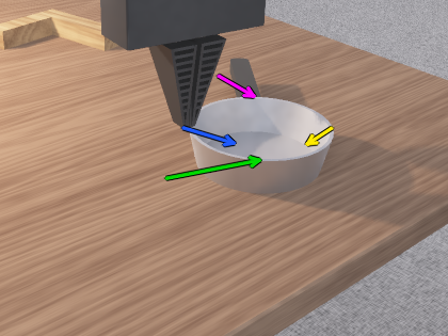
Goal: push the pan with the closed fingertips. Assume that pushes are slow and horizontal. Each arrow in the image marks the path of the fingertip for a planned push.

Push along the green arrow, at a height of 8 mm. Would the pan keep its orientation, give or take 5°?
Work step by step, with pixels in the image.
The push goes from (166, 178) to (259, 160).
In the image, it goes mostly right.
The center of mass is at (257, 144).
The push's line passes below the center of mass.
Pushing right, below the center of mass, turns it counterclockwise.
Answer: No.
